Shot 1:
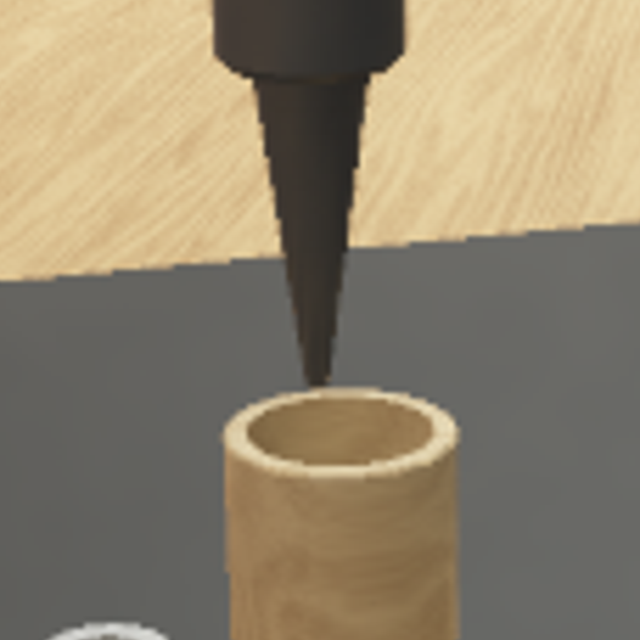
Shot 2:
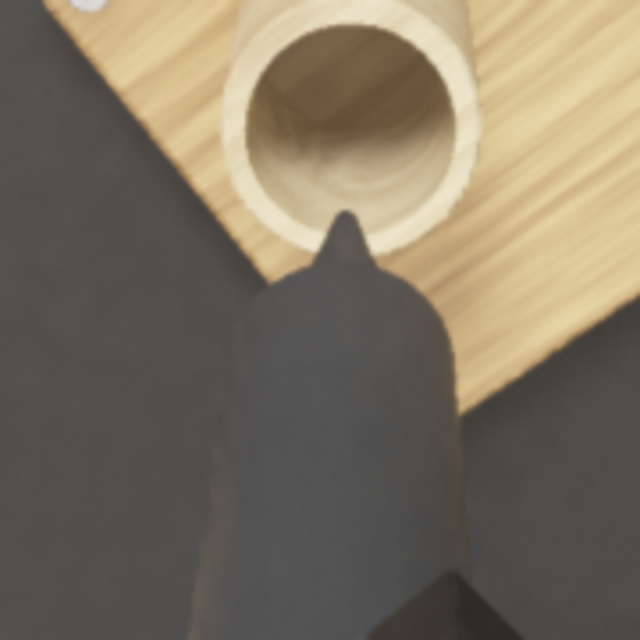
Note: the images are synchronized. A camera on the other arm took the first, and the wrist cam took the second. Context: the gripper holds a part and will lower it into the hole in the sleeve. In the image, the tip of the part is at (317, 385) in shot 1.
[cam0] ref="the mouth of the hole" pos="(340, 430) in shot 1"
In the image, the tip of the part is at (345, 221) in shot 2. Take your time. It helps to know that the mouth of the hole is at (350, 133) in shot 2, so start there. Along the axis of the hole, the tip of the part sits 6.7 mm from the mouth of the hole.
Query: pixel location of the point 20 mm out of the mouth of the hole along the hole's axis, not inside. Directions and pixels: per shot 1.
(337, 232)

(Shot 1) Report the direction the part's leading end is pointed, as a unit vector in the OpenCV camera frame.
[0.01, 0.85, 0.53]

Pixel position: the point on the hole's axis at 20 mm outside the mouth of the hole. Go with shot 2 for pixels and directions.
(348, 213)

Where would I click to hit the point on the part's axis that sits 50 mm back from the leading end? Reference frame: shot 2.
(337, 484)

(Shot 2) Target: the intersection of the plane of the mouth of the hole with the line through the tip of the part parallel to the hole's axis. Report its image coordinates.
(346, 195)

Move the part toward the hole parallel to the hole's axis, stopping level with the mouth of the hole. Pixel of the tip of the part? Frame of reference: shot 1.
(318, 450)

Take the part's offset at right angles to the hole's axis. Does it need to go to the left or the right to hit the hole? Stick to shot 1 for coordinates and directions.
right

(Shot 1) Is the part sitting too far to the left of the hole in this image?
Yes

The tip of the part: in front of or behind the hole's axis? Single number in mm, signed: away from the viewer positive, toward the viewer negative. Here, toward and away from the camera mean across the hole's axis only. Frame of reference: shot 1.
-5

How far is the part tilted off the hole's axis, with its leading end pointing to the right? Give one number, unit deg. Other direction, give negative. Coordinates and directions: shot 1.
0
